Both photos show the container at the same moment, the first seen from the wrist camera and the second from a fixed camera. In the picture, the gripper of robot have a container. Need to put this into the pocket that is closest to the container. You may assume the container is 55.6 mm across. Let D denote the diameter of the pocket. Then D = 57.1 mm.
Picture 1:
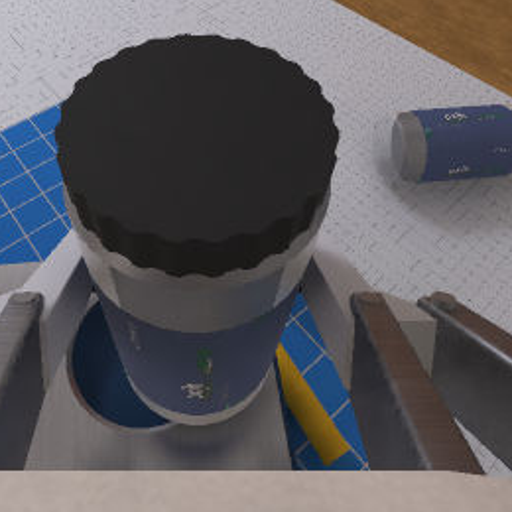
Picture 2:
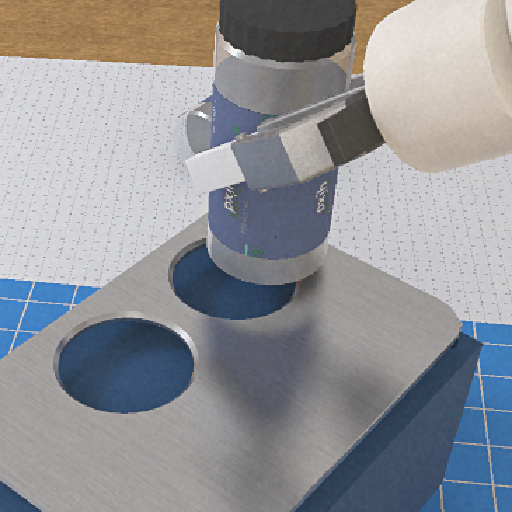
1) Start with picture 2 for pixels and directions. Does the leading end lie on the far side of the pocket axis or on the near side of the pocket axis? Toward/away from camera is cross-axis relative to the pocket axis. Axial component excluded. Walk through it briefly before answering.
Picture 2: leading end at (266, 249), pocket at (234, 275)
Picture 1: leading end at (196, 344), pocket at (145, 345)
Let g be the gap along the axis, d the offset away from picture 2's camera, and s the offset to the right in picture 2
s ≈ 13.9 mm
In picture 2 it looks 12.9 mm out along the axis: 0.77 g + 0.64 d - 0.01 s = 12.9
In picture 1 it looks 18.7 mm across the axis (right is positive): 0.92 d + 0.39 s = 18.7
Solving: g = 4.9 mm, d = 14.4 mm
Final answer: far side

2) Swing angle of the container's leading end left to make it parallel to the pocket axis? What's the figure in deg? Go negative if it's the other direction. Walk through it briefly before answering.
Leading end at (266, 249)
50 mm back along its center line: (274, 158)
If it were straight, that would be at (274, 158)
The difference has a component of 0.0 px left
At about 2.32 px/mm, that's 0.0 / 2.32 = 0.0 mm
Its tail end leans asin(0.0 / 50) = 0° that way
Final answer: 0

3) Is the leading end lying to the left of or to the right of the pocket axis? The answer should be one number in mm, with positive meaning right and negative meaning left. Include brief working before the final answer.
Leading end at (266, 249), pocket at (234, 275)
Gap along the axis ≈ 5.0 mm
Pushed straight in, it lands at (265, 257)
Its miss has a component of 30.0 px right
Scale that way ≈ 2.16 px/mm
Offset = 30.0 / 2.16 = 13.9 mm
Final answer: 13.9
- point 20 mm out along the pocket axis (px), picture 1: (140, 325)
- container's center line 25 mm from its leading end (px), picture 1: (196, 318)
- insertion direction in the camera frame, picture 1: [0.00, 0.64, 0.77]
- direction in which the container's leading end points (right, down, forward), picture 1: [0.00, 0.64, 0.77]
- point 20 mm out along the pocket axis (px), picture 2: (236, 240)
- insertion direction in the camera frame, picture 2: [-0.03, 0.72, 0.69]
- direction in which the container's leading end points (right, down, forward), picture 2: [-0.03, 0.72, 0.69]
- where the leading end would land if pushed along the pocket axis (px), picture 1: (196, 348)

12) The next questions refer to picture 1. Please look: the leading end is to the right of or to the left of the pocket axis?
right
